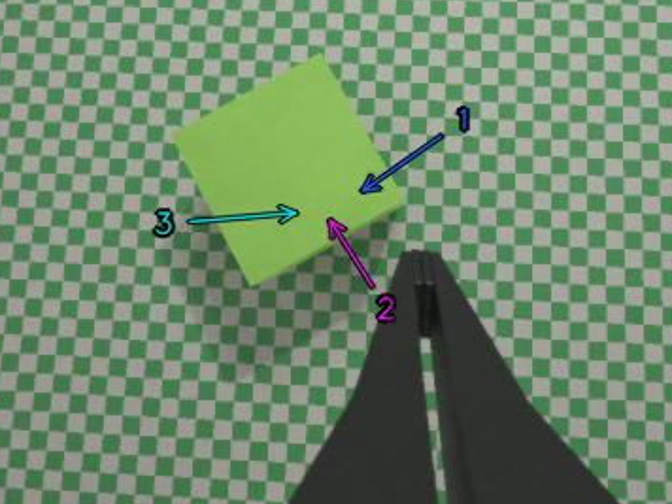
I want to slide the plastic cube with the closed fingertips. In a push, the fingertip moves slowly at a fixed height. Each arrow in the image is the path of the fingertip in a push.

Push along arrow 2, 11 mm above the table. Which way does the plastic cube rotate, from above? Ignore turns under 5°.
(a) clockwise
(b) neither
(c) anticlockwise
b

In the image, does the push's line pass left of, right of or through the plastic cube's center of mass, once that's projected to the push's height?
Through it

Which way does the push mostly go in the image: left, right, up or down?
up
